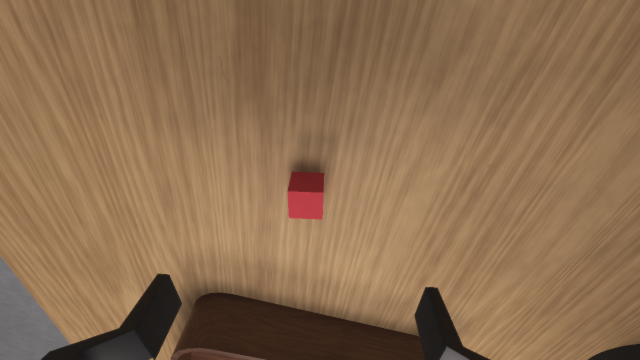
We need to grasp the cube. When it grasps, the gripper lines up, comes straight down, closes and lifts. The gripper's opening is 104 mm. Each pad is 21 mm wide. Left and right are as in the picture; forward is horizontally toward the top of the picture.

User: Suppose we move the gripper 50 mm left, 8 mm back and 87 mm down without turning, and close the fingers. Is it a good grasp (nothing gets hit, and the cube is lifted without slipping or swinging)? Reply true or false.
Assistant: false

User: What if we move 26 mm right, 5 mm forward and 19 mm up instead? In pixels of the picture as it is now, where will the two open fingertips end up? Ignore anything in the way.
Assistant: (220, 329) and (510, 344)

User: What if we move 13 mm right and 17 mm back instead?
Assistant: (214, 311) and (440, 323)
